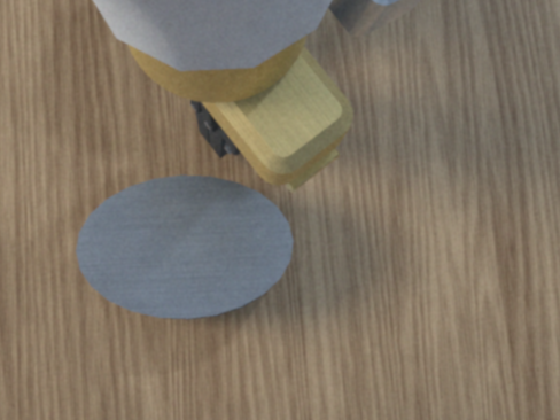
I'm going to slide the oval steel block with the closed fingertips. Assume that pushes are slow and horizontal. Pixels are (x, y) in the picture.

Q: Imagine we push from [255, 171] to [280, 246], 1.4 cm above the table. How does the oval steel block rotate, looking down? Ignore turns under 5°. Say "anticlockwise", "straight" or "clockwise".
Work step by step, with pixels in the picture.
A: In the picture, it goes mostly down.
The center of mass is at [186, 250].
The push's line passes right of the center of mass.
Pushing down, right of the center of mass, turns it clockwise.
Answer: clockwise
